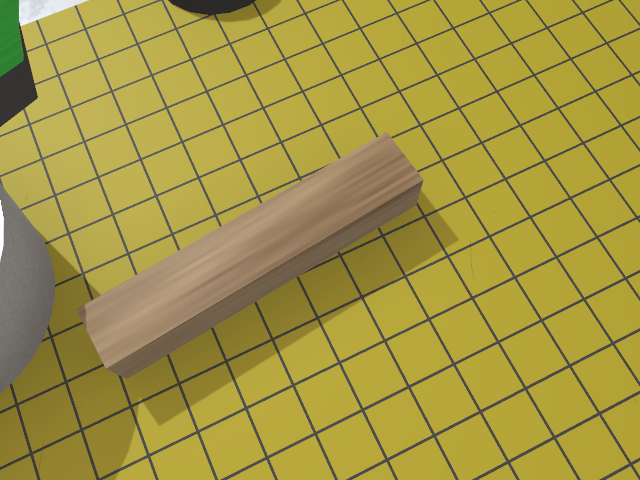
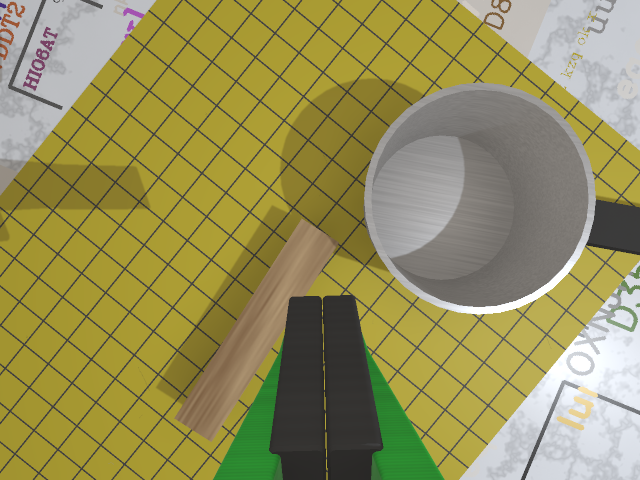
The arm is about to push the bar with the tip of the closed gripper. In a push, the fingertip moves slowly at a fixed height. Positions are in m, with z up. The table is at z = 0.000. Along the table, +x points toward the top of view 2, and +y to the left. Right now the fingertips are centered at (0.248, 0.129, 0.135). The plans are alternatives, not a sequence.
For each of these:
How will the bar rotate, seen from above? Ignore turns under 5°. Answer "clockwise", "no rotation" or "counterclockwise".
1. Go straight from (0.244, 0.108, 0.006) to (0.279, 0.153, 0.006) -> counterclockwise
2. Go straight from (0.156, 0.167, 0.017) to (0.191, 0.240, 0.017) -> clockwise
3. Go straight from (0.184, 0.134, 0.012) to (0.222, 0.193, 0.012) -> clockwise
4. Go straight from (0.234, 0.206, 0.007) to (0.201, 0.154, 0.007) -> counterclockwise
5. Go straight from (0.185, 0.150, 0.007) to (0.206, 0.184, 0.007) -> clockwise
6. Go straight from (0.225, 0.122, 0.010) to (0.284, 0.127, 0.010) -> counterclockwise
